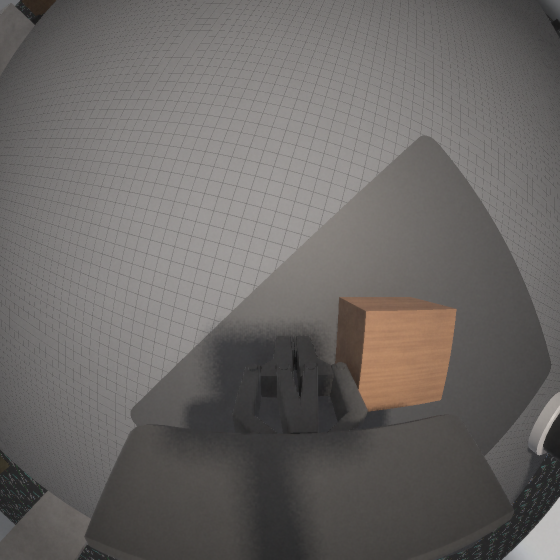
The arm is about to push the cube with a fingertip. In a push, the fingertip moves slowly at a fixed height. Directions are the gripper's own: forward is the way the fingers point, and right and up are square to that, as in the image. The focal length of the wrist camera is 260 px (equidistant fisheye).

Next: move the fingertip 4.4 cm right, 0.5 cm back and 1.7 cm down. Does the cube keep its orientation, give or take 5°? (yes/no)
no

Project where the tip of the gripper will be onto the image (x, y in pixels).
[359, 369]
